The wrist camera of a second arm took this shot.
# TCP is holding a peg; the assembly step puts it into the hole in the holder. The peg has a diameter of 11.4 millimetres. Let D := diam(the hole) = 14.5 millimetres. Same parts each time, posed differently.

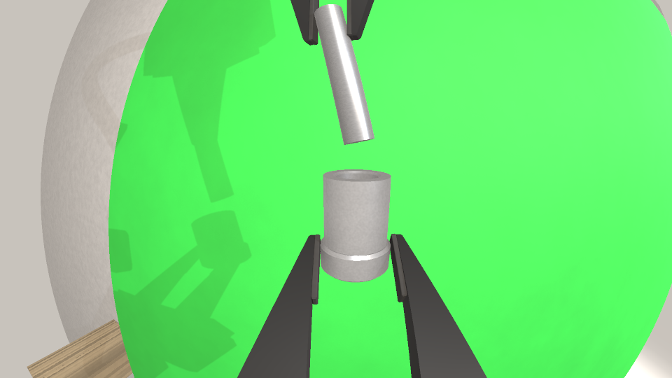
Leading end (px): [359, 141]
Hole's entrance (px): [357, 174]
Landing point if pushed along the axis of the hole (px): [358, 170]
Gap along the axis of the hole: 10.7 mm

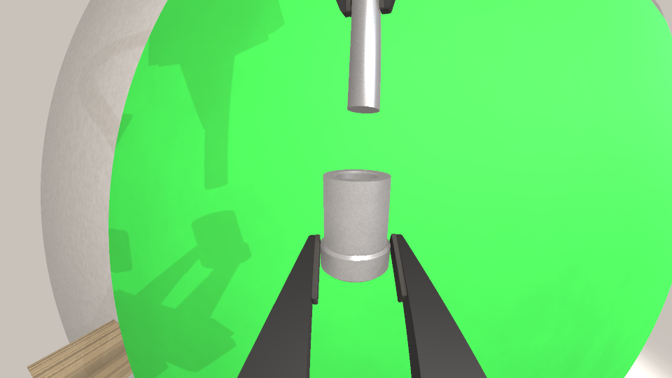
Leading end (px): [363, 110]
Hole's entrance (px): [357, 174]
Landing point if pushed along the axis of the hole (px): [362, 171]
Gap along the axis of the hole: 22.0 mm
